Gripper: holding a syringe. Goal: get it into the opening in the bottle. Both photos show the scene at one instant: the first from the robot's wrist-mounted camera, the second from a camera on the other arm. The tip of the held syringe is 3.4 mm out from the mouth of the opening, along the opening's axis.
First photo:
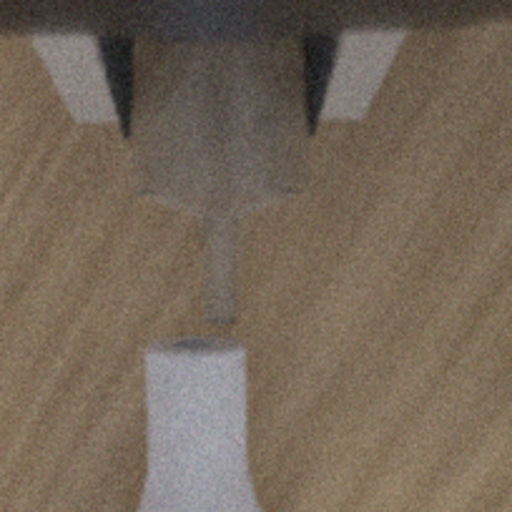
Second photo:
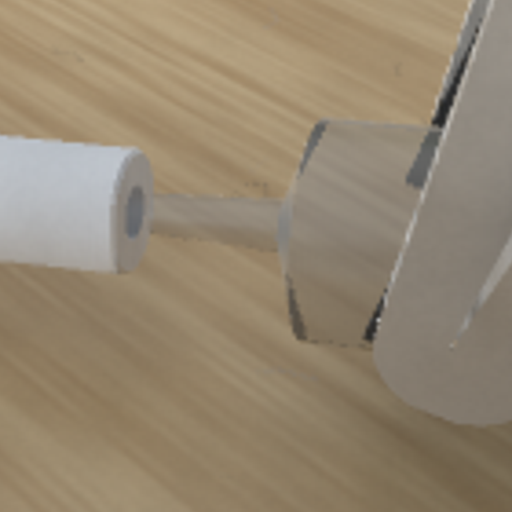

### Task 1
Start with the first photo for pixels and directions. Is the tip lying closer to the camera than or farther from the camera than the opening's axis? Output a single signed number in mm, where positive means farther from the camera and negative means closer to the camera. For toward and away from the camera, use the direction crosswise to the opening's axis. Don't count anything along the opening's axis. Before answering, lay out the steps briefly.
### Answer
The first photo: tip at (221, 320), opening at (195, 344)
The second photo: tip at (154, 213), opening at (135, 212)
Let g be the gap along the axis, d the offset away from the first photo's camera, and s the offset to the right in the first photo
s ≈ 3.3 mm
In the first photo it looks 2.8 mm out along the axis: 0.98 g + 0.18 d = 2.8
In the second photo it looks -0.1 mm across the axis (down is positive): 0.74 d + 0.67 s = -0.1
Solving: g = 3.4 mm, d = -3.1 mm
Final answer: -3.1
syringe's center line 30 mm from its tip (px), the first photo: (218, 71)
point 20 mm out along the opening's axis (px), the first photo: (192, 182)
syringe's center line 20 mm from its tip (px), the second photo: (362, 234)
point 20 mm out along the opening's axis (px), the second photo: (334, 232)
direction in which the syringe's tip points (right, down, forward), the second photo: [-0.97, -0.09, 0.21]
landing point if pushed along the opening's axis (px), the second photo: (120, 209)
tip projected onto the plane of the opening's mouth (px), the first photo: (221, 348)
